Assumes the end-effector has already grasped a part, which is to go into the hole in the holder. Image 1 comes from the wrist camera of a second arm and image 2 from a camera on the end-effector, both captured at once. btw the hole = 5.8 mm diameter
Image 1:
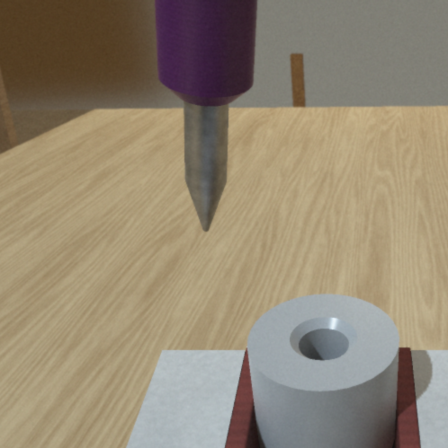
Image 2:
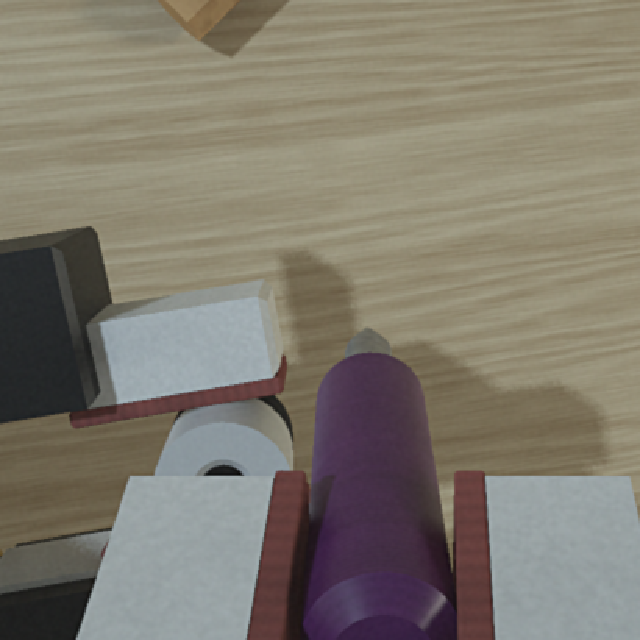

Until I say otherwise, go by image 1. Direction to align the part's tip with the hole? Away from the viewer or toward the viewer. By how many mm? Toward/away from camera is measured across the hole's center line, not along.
toward, 23.8 mm

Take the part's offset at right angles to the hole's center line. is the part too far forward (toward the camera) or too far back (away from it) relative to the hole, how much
too far back, 23.8 mm

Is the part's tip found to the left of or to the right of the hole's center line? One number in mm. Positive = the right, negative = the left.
-13.2

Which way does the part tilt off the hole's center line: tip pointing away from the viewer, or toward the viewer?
away

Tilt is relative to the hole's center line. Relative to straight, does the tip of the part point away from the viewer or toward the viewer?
away

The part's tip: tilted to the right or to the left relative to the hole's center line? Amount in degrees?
left, 7 degrees

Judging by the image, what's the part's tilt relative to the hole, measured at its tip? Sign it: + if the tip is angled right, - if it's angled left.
-7°
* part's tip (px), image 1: x=205, y=229
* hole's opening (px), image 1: x=323, y=337
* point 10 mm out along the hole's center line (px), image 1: x=320, y=264
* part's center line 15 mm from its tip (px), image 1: x=206, y=132
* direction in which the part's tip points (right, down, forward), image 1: [-0.14, 0.79, 0.60]
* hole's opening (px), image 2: x=223, y=489
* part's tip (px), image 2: x=367, y=330
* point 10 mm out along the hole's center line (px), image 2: x=217, y=517
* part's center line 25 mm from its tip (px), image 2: x=371, y=414
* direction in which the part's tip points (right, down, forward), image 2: [-0.07, -0.35, 0.94]
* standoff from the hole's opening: 2.2 mm
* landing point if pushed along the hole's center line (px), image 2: x=366, y=326
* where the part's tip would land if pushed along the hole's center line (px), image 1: x=207, y=243

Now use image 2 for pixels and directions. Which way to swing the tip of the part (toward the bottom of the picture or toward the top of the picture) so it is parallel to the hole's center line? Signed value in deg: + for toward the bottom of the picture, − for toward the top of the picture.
9

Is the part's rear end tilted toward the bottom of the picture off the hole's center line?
yes
